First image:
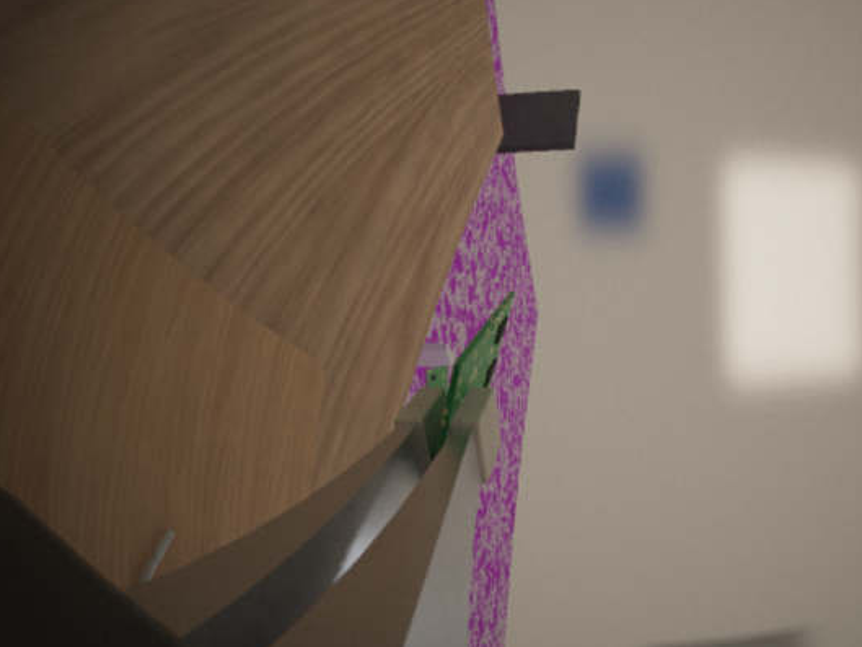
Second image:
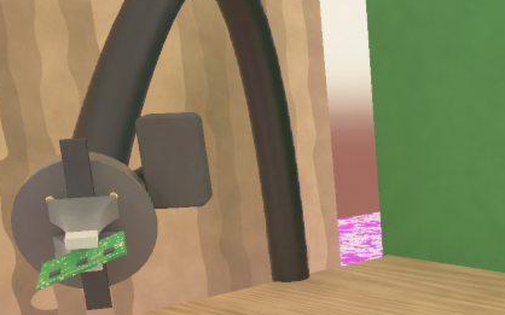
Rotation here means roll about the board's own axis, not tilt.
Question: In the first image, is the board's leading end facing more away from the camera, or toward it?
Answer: away
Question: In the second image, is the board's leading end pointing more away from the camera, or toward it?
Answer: toward
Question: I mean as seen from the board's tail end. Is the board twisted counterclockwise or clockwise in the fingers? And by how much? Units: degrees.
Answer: 19° clockwise
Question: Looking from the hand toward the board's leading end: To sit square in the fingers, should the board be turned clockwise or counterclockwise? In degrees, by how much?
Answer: 19° counterclockwise
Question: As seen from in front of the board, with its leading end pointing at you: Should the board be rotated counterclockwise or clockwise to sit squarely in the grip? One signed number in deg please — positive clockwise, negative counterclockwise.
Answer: +19
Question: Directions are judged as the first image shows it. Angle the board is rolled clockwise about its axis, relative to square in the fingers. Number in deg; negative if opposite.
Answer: +19
